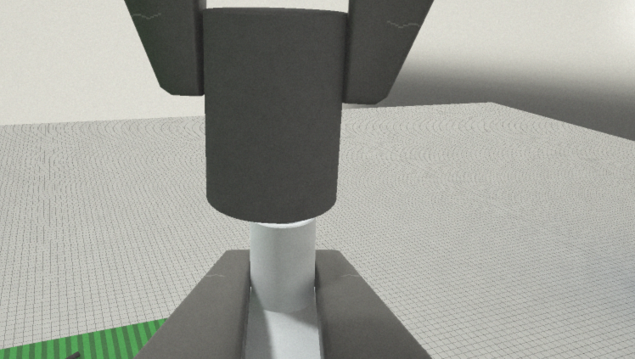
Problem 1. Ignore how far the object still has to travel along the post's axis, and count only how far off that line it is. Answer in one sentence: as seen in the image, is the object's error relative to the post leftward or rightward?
Its error is leftward.
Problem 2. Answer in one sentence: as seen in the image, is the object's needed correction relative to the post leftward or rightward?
Its needed correction is rightward.
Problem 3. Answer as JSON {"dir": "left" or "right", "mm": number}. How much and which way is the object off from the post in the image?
{"dir": "left", "mm": 1.8}
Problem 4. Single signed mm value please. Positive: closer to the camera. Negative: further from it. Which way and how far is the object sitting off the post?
22.0
